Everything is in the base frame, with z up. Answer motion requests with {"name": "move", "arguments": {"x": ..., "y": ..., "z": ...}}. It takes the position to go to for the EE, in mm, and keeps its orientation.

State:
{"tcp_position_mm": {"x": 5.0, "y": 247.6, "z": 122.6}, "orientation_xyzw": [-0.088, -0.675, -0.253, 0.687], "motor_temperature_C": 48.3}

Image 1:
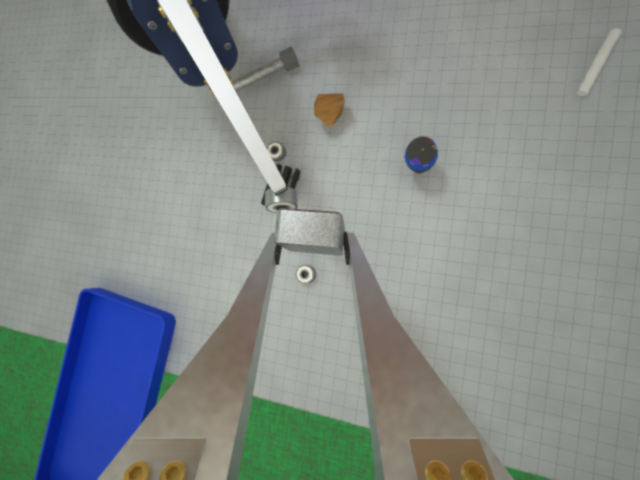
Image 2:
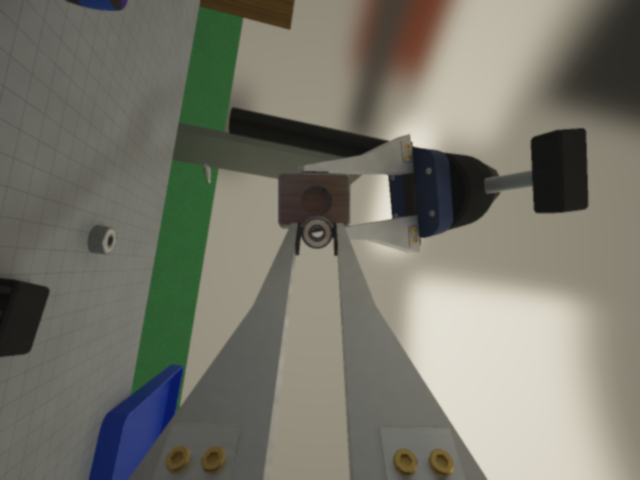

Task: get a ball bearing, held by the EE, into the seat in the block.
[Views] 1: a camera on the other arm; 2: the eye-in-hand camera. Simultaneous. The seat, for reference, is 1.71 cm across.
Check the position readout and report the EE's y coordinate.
247.6 mm
